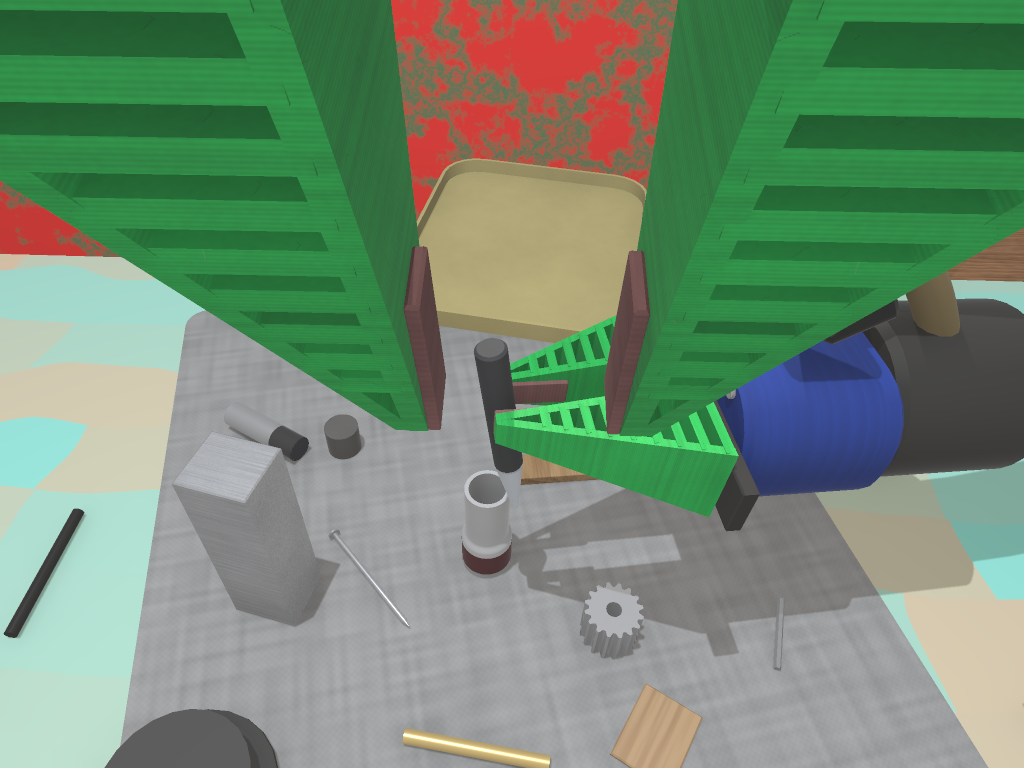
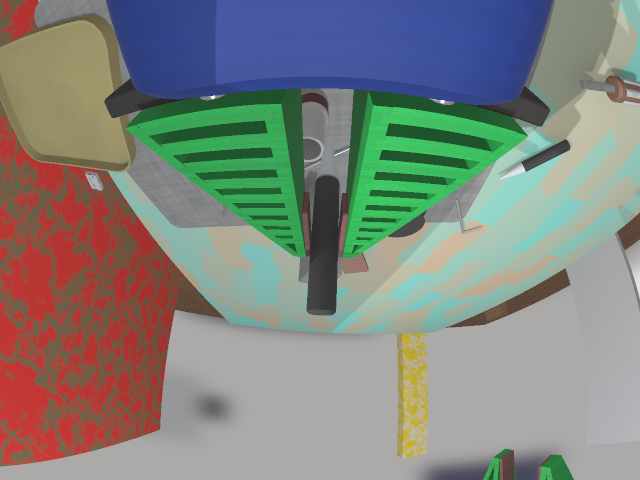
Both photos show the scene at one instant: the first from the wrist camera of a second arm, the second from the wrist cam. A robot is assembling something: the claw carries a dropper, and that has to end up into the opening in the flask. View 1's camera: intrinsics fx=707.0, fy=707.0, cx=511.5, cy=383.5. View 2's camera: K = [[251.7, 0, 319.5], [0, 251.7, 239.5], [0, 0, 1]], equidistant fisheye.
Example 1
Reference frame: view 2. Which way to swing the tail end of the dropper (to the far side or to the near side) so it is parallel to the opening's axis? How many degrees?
7° to the near side
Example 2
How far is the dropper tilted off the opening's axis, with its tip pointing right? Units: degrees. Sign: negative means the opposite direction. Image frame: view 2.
0
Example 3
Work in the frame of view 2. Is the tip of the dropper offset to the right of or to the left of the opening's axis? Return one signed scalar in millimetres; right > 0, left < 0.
+12.0
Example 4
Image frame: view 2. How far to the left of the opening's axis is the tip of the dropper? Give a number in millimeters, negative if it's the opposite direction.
-12.0
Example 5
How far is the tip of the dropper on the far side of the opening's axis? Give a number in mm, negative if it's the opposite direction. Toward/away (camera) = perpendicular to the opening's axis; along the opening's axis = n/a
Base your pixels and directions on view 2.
-11.4
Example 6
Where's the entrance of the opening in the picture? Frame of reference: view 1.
(487, 488)
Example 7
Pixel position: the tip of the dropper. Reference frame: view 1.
(515, 506)
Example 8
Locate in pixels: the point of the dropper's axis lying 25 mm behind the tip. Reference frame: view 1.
(509, 470)
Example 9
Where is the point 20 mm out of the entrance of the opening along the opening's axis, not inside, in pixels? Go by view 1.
(487, 460)
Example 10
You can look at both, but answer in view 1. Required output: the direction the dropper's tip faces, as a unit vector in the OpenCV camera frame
[0.09, 0.70, 0.71]
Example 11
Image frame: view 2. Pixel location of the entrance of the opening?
(307, 149)
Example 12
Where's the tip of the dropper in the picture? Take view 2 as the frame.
(329, 138)
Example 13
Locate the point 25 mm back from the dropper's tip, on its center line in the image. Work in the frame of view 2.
(327, 173)
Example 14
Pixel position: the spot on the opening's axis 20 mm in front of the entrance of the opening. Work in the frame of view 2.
(304, 172)
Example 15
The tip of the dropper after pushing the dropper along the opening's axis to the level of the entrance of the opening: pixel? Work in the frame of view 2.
(329, 135)
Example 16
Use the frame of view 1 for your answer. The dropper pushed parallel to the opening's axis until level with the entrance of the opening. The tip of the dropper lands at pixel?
(515, 510)
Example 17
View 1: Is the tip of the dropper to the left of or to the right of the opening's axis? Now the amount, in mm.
12.5 mm right
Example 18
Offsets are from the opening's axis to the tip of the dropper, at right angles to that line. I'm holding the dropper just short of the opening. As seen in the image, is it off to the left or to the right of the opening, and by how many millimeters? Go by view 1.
To the right, 12.5 mm
